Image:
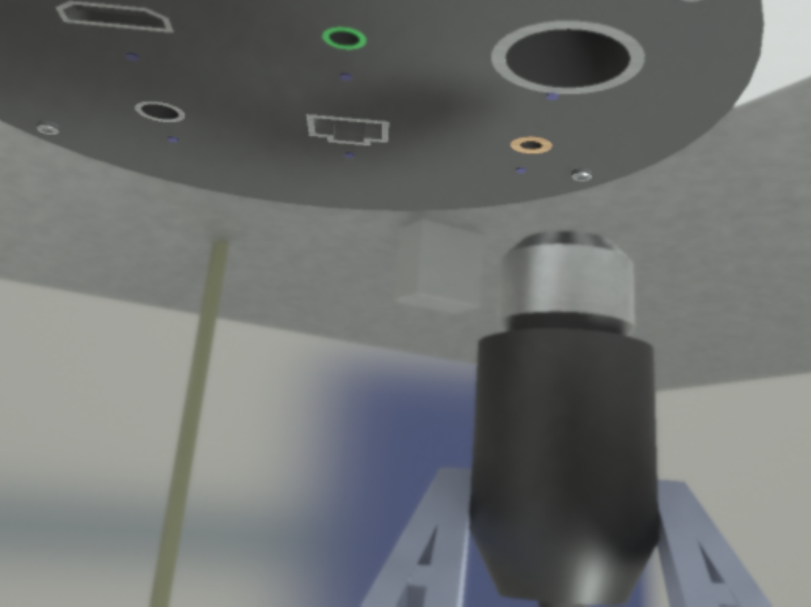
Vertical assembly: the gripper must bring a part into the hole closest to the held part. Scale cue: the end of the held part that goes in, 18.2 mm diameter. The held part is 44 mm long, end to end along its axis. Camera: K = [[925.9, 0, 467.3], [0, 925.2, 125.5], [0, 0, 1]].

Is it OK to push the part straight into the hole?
Yes. It's lined up and straight, so push it straight in.
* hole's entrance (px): [567, 59]
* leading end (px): [566, 244]
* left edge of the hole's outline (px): [505, 59]
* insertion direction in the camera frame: [0.05, -0.91, 0.41]
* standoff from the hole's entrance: 28.9 mm
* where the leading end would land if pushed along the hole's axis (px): [568, 59]
